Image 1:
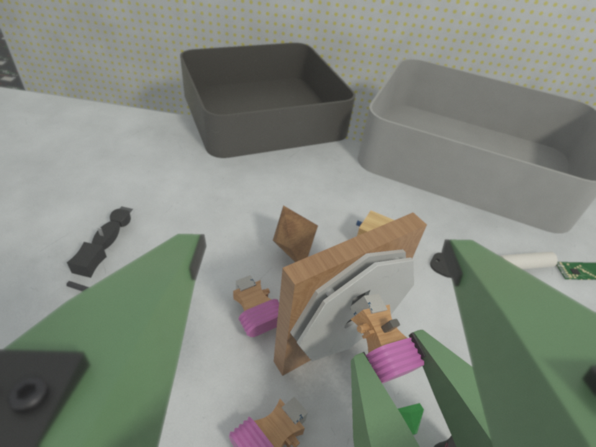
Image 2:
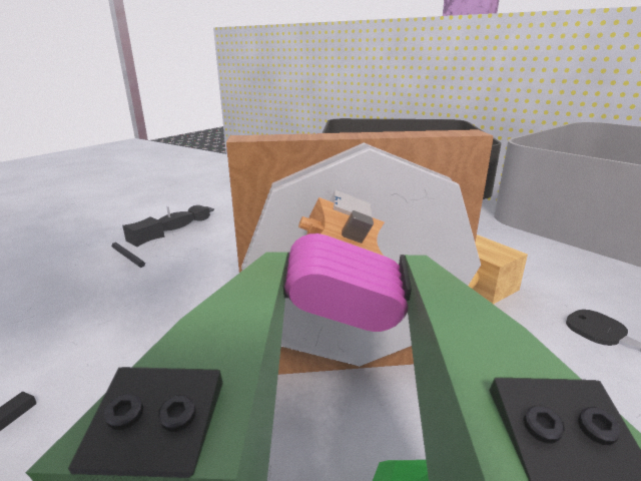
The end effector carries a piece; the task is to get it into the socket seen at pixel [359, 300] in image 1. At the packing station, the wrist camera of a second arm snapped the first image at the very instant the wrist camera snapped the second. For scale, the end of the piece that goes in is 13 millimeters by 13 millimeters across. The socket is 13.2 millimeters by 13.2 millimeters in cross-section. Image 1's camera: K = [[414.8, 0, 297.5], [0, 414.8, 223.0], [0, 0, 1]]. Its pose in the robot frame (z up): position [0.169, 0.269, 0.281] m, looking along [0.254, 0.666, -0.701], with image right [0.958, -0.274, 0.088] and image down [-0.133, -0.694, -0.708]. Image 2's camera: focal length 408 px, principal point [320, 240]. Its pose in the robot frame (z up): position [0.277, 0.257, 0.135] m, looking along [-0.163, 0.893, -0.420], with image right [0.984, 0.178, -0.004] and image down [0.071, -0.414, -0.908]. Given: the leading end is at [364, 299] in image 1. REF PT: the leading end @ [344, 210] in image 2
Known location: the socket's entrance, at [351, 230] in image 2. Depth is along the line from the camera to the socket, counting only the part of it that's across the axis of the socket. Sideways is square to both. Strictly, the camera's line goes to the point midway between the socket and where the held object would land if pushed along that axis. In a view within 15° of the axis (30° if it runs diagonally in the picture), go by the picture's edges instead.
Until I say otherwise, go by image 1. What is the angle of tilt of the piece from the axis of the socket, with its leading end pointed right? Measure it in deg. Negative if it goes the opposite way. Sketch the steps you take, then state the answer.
Leading end at [364, 299]
30 mm back along its center line: [389, 348]
If it were straight, that would be at [399, 341]
The difference has a component of 12.3 px left
At about 1.85 px/mm, that's 12.3 / 1.85 = 6.6 mm
Its back end leans asin(6.6 / 30) = 13° that way, so its leading end points right
Final answer: +13
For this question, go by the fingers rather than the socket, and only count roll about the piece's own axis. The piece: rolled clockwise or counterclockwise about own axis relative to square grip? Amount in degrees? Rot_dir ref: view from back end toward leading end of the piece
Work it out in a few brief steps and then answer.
Across its leading end, its midline runs from [357, 305] to [371, 294]
Square in the fingers, that would run from [361, 304] to [367, 295]
So it's rolled about 23° clockwise
Final answer: 23 deg clockwise
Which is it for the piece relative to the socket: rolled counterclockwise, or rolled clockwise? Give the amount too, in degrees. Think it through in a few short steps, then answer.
Across its leading end, its midline runs from [357, 305] to [371, 294]
Matched to the socket, that would run from [361, 304] to [367, 295]
So it's rolled about 23° clockwise
Final answer: 23 deg clockwise
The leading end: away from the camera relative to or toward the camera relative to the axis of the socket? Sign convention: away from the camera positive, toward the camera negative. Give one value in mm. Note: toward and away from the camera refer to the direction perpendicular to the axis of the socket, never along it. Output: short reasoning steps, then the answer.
Image 1: leading end at [364, 299], socket at [359, 300]
Image 2: leading end at [344, 210], socket at [351, 230]
Let g be the gap along the axis, d the offset away from image 1's camera, and s the offset to the right in image 1
s ≈ 2.2 mm
In image 1 it looks 1.4 mm out along the axis: 0.93 g + 0.36 d = 1.4
In image 2 it looks -7.2 mm out along the axis: 0.43 g + 0.89 d - 0.14 s = -7.2
Solving: g = 5.5 mm, d = -10.4 mm
Final answer: -10.4
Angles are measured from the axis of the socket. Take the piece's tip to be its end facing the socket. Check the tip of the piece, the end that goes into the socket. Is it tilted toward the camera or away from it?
Toward the camera
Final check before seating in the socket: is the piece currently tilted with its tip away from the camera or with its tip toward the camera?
It is tilted with its tip 7° toward the camera.
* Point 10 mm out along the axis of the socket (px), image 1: [370, 312]
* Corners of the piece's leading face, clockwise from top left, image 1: [350, 306], [363, 295], [378, 293], [364, 303]
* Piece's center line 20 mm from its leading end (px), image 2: [345, 246]
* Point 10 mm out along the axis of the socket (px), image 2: [356, 242]
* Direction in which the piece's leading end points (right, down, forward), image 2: [0.03, -0.60, 0.80]
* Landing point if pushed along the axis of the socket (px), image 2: [342, 205]
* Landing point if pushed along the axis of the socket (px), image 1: [358, 292]
